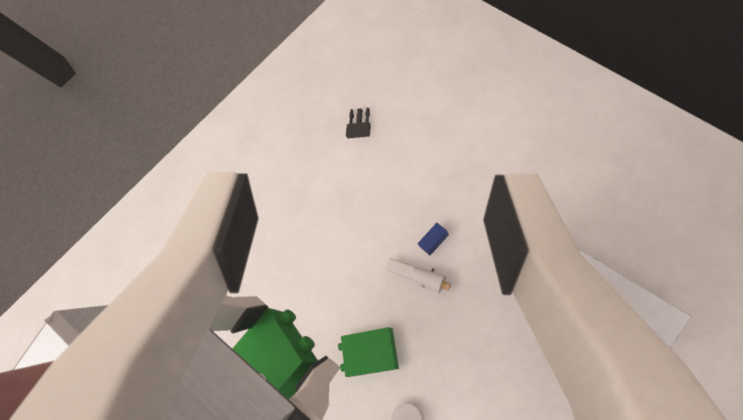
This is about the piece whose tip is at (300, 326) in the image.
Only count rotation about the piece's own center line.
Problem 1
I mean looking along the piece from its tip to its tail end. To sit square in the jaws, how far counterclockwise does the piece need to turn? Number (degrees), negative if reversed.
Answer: +24

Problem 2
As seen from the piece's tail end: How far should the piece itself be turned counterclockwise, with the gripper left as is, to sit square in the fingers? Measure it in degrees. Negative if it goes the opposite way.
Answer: -24
